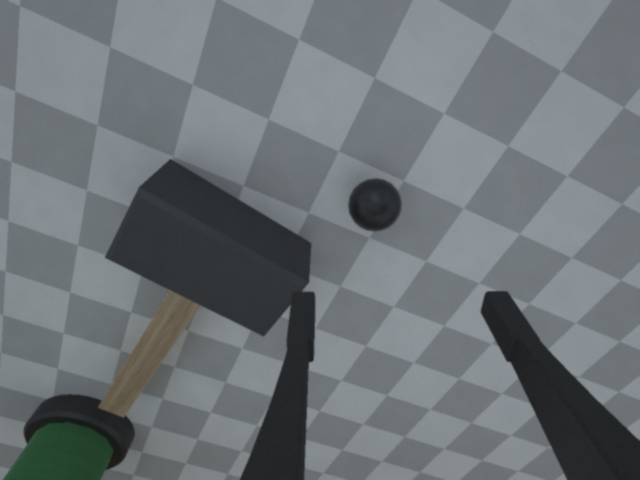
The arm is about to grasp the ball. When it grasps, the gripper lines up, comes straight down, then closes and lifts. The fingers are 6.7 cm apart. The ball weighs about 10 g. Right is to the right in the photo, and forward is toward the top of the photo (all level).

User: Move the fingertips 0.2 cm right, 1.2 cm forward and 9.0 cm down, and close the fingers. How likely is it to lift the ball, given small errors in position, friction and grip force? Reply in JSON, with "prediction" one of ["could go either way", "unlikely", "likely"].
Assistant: {"prediction": "could go either way"}

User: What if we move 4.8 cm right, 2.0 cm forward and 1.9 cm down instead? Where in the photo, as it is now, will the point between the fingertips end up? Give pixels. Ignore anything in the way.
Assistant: (510, 237)

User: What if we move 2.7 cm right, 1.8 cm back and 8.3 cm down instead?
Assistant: (417, 239)
